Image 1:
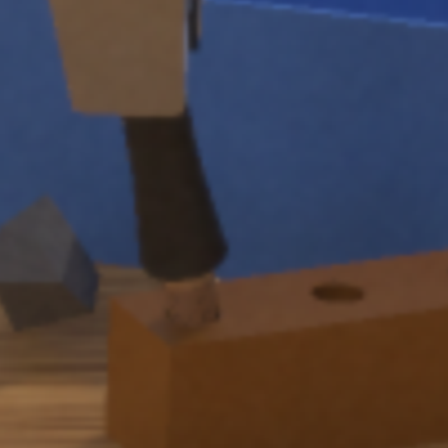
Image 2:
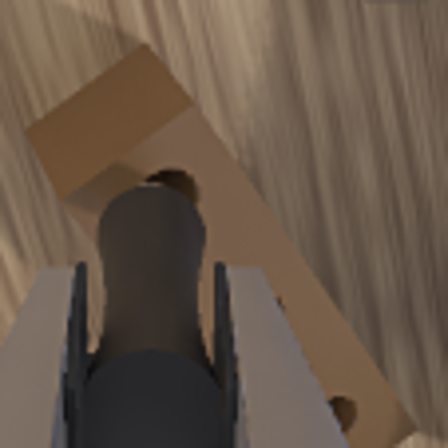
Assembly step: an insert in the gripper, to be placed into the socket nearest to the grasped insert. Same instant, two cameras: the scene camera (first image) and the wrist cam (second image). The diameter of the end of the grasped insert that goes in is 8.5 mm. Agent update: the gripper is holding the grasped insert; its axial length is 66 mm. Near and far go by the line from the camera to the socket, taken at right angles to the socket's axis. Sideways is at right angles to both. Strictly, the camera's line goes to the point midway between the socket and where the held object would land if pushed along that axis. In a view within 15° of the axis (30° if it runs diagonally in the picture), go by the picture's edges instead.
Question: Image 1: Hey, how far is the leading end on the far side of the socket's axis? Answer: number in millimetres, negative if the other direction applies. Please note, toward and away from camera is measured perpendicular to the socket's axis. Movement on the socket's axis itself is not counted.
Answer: -2.9

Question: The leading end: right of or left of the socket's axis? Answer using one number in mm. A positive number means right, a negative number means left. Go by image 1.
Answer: 0.4

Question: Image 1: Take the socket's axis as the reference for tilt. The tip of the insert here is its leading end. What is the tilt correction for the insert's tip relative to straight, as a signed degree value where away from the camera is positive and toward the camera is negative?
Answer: -15°

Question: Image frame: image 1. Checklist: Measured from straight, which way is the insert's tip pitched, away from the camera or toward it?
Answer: The tip is pitched 15° away from the camera.

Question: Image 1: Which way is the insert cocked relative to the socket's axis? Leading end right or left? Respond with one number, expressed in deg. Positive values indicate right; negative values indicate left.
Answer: 11

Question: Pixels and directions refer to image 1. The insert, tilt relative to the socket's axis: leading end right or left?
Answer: right
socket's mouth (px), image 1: [192, 312]
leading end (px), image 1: [195, 311]
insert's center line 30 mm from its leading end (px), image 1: [165, 165]
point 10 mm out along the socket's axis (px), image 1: [195, 256]
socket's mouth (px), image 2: [167, 198]
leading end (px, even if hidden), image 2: [151, 209]
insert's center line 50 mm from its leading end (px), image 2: [151, 352]
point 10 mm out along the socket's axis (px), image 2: [188, 231]
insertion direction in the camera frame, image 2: [-0.28, -0.50, 0.82]
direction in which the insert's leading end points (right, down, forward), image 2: [0.00, -0.37, 0.93]
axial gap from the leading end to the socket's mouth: 1.4 mm
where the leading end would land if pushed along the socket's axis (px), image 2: [148, 205]
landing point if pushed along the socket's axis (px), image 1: [194, 318]
